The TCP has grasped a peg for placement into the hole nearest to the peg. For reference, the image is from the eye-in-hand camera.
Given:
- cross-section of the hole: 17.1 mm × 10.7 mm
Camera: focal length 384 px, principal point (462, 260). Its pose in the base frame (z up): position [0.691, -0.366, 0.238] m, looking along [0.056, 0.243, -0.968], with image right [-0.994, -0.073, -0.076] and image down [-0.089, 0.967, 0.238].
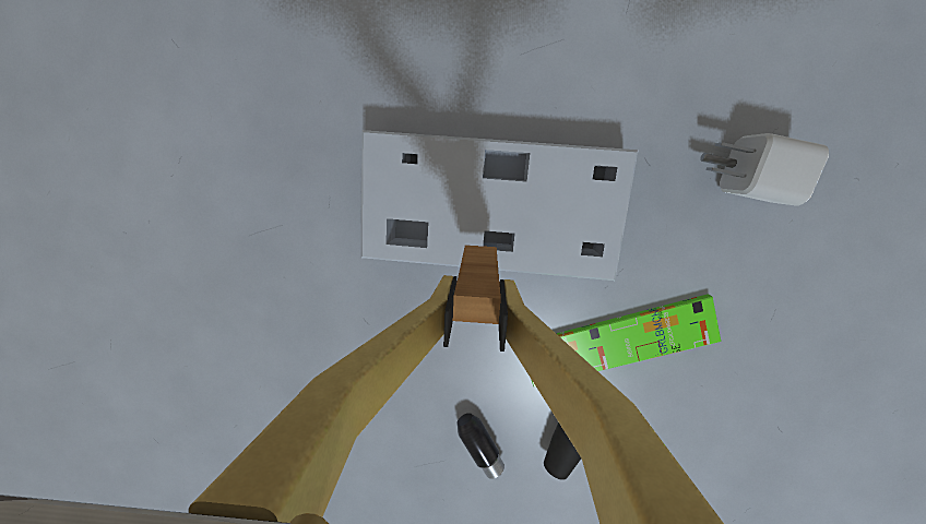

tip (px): (480, 255)
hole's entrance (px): (498, 241)
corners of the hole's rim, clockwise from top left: (484, 230), (514, 233), (512, 251), (482, 249)
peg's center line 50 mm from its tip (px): (477, 291)
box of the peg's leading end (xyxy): [464, 245, 496, 265]
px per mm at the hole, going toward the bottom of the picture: 1.7
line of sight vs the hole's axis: 11.0°
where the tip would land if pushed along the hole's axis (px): (481, 247)
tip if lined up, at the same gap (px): (499, 248)

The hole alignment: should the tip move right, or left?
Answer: right

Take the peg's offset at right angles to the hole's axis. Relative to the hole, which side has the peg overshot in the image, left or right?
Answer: Left

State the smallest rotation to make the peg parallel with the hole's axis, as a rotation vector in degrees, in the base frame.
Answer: [3, 1, 0]

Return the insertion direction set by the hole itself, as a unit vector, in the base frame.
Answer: [0.00, 0.00, -1.00]

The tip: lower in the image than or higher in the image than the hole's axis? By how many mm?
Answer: lower, 3.6 mm

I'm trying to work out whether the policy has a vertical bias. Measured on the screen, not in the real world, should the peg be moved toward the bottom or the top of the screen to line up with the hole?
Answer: Top

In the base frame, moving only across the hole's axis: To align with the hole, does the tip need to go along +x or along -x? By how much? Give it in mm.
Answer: -x, 9.5 mm

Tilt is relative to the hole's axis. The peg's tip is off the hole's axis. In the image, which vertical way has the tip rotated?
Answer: Up

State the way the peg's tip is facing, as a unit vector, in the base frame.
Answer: [0.02, -0.06, -1.00]
